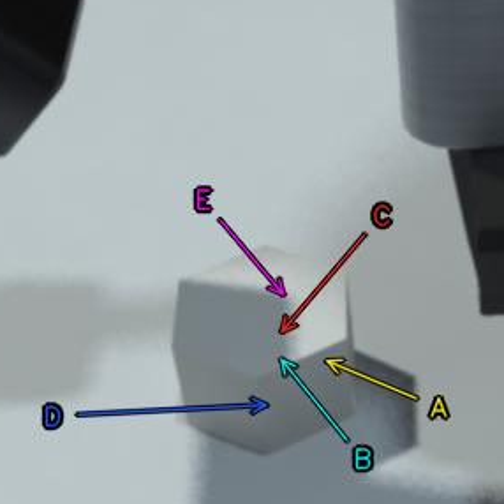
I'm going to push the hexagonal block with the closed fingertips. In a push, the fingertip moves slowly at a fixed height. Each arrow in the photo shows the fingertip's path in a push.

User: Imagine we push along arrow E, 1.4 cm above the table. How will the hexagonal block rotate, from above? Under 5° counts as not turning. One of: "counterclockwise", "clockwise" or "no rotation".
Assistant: clockwise
